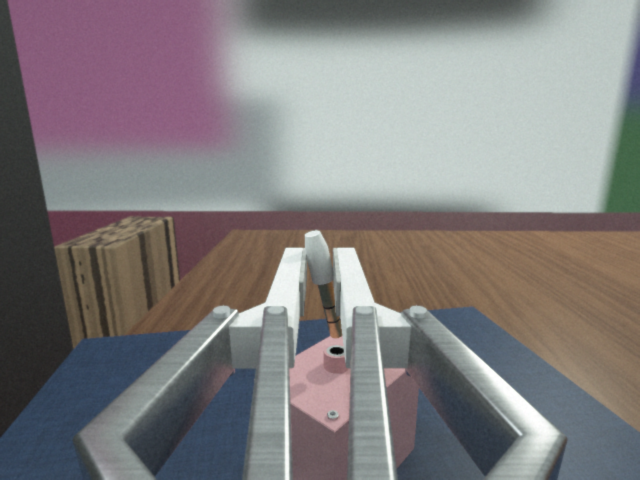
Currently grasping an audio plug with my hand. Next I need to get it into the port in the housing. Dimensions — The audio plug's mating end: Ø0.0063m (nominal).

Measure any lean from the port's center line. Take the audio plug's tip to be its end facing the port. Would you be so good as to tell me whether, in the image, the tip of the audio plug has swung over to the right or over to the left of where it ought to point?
It has swung 12° over to the right.

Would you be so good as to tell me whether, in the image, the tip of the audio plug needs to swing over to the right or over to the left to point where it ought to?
It needs to swing 12° over to the left.

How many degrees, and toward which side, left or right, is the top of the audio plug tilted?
12 degrees, left

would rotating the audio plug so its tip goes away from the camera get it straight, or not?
no

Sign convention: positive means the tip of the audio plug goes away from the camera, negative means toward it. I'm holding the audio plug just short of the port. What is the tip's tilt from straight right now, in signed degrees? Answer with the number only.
7
